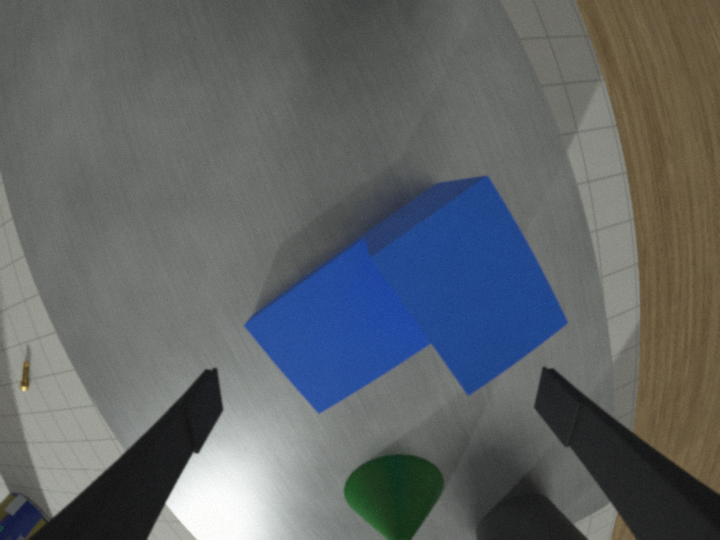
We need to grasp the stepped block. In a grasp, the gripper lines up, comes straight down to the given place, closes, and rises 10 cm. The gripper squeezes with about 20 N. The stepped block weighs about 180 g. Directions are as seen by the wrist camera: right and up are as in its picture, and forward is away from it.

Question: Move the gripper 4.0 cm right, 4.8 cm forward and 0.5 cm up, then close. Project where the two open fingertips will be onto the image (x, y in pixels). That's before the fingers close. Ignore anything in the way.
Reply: (348, 346) and (565, 340)

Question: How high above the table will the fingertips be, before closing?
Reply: 1.7 cm

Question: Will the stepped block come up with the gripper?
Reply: No

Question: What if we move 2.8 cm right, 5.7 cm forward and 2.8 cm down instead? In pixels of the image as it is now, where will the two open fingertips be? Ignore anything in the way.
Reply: (325, 410) and (532, 402)

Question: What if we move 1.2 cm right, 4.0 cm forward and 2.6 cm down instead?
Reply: (284, 418) and (516, 412)

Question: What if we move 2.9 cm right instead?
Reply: (309, 394) and (603, 378)
